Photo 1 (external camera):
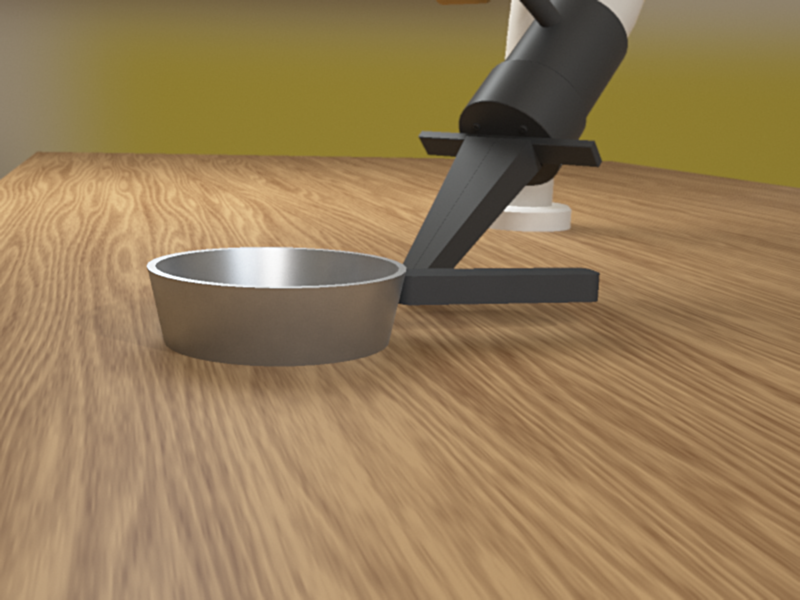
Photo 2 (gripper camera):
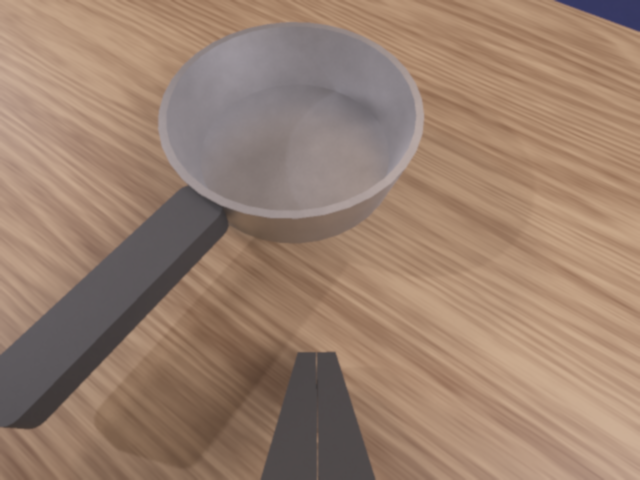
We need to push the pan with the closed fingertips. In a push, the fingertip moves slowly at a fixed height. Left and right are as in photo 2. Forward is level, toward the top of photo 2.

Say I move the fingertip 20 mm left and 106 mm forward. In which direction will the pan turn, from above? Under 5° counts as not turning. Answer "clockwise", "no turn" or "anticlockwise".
no turn
